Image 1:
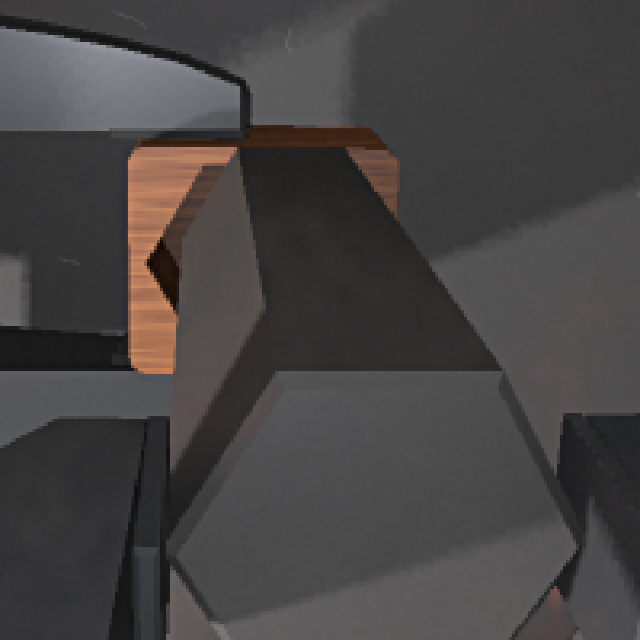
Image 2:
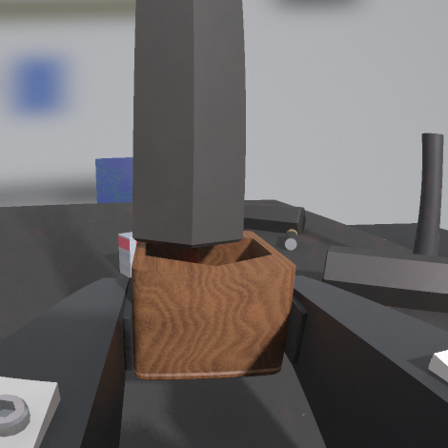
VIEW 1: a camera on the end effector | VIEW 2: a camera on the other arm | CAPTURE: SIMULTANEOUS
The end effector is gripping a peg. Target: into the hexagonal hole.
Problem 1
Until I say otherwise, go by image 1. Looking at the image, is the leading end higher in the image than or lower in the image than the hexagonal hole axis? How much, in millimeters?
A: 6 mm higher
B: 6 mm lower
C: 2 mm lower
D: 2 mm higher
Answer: A

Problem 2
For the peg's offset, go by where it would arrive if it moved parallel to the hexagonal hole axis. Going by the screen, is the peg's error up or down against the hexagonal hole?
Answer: The error is up on the screen.

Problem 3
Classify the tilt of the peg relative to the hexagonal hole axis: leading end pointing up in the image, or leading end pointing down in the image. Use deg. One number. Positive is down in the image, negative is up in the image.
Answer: -0.6

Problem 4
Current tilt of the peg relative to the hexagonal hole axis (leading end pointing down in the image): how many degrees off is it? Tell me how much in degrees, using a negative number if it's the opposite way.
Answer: -0.6
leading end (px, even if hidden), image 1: [288, 236]
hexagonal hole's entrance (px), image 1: [262, 264]
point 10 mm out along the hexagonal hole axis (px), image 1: [262, 278]
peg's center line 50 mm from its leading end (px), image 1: [312, 315]
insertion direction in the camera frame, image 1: [0.03, -0.24, 0.97]
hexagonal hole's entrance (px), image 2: [205, 246]
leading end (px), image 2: [185, 236]
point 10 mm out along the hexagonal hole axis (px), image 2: [206, 215]
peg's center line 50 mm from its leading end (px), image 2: [187, 86]
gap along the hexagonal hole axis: 2 mm
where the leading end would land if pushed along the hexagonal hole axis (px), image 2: [185, 242]
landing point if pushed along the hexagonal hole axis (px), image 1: [288, 234]

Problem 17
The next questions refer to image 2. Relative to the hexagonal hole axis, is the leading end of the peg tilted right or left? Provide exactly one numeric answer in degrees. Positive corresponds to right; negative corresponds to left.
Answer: -0.4

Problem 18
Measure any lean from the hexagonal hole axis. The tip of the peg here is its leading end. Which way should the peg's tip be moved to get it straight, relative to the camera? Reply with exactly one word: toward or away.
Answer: away

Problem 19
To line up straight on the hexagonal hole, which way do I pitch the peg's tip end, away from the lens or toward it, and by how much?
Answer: Away from the lens, 1.9°
